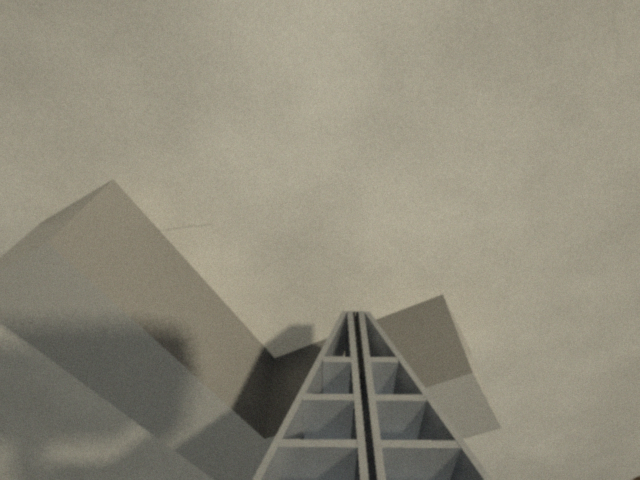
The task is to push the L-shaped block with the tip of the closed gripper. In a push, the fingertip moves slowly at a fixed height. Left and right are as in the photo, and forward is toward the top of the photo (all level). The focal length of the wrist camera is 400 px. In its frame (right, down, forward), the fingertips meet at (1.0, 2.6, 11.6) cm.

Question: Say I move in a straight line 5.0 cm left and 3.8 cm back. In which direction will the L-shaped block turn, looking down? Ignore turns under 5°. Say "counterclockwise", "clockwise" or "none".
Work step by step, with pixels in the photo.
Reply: The push goes from (354, 331) to (201, 409).
In the photo, it goes mostly left.
The center of mass is at (258, 372). Projected to the push's height, it's at (257, 381).
The push's line passes through the center of mass.
Pushing left, through the center of mass, slides it with almost no turn.
Answer: none

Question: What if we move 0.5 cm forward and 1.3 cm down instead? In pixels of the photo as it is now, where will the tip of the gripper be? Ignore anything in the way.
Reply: (352, 288)

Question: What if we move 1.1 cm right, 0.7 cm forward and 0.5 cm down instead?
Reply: (391, 301)

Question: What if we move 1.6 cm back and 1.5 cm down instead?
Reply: (349, 331)

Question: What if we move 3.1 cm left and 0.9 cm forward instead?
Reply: (243, 307)
